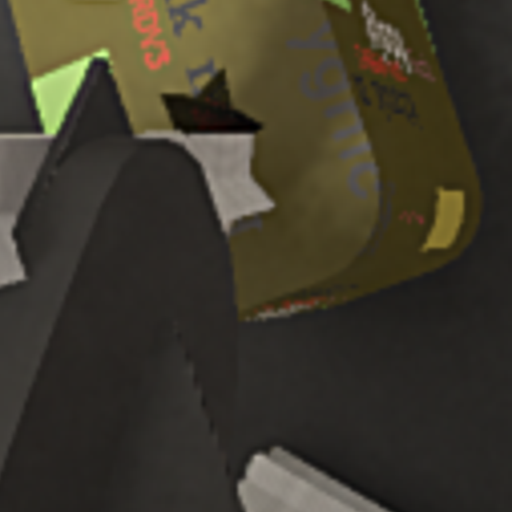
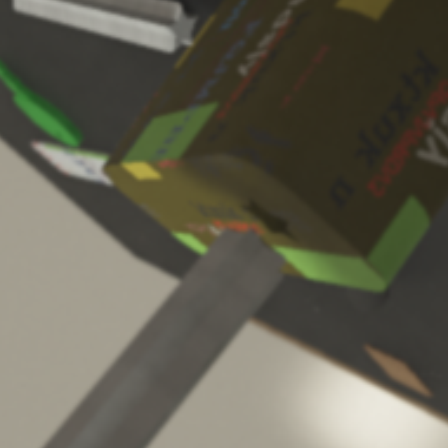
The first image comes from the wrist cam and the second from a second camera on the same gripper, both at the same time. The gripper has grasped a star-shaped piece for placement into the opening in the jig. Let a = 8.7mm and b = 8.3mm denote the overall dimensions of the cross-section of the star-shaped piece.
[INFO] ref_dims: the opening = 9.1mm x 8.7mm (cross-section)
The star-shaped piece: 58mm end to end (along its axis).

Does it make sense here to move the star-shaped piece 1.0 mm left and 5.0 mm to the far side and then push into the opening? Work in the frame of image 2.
No. Tilt the star-shaped piece's back end 4° right and 8° to the far side, pivoting on its tip. Turn it 21° counterclockwise, as seen from its back end. Then make that move, and push it straight in.
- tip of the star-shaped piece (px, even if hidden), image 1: (217,185)
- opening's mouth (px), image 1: (206,128)
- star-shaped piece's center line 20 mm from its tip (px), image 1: (146,197)
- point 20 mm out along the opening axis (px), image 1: (93,107)
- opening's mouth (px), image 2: (269,220)
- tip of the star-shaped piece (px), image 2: (260,247)
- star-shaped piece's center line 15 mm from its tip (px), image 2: (177,349)
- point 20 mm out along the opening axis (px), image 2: (171,358)
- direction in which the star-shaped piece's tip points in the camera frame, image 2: [0.62, -0.76, 0.21]
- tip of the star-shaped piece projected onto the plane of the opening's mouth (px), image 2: (282,216)
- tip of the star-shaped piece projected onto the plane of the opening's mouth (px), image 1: (238,187)

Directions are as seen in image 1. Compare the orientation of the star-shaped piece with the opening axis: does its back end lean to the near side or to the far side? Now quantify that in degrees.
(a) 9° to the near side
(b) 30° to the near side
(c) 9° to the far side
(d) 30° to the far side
a

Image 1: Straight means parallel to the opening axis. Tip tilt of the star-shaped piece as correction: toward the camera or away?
As correction, the tip should be tilted 9° toward the camera.

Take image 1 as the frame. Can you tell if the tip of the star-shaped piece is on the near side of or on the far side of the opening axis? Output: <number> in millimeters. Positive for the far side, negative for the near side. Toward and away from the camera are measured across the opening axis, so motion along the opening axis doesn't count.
-3.1

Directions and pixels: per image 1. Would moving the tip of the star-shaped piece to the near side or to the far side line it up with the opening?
far side

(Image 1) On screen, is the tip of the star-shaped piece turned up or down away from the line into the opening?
up

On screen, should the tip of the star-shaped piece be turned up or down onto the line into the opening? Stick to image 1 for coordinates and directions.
down
